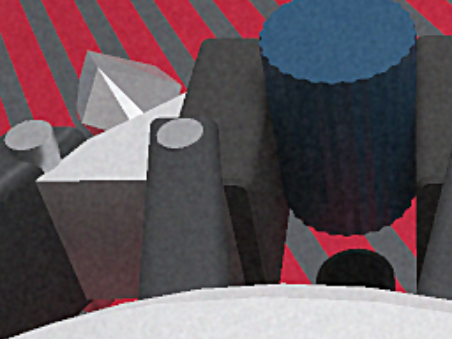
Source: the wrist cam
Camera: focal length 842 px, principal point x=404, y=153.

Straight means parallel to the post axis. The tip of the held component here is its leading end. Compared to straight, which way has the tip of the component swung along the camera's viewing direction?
Away from the camera
